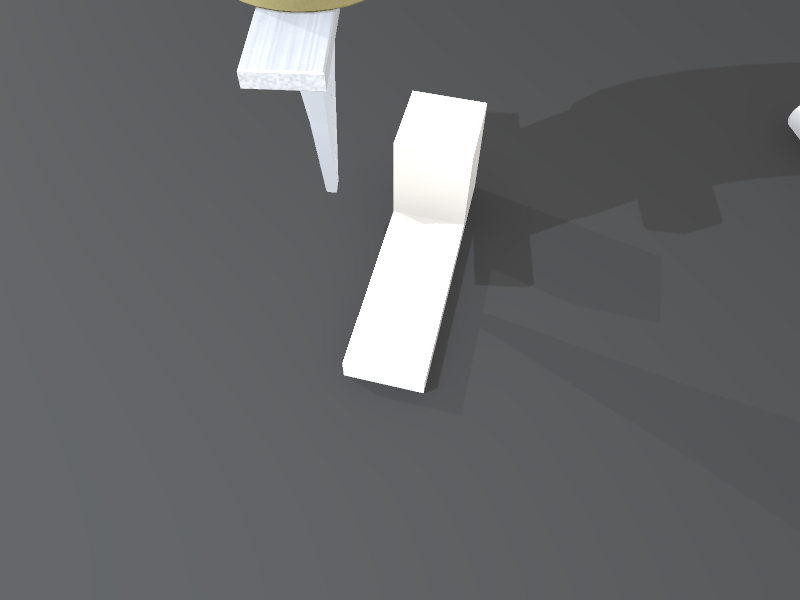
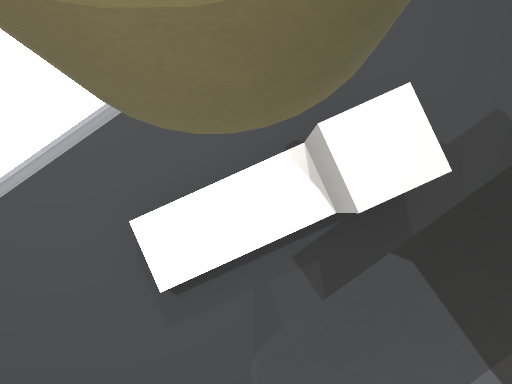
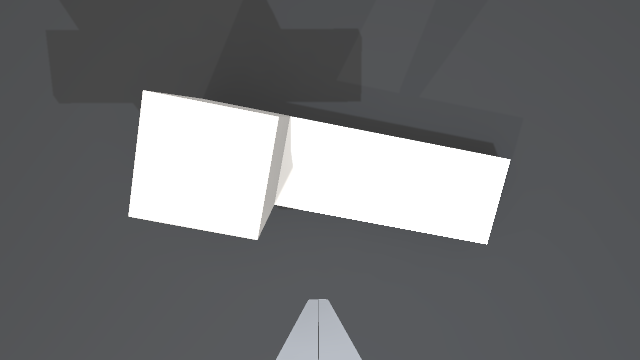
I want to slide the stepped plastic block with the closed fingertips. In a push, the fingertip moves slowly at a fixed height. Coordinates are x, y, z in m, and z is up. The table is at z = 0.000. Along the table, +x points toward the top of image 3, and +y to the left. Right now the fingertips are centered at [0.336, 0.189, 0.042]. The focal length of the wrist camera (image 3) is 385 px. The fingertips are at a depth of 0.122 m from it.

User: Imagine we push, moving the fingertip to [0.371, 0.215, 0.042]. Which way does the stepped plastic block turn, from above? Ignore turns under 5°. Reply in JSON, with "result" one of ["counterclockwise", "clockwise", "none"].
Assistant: {"result": "clockwise"}
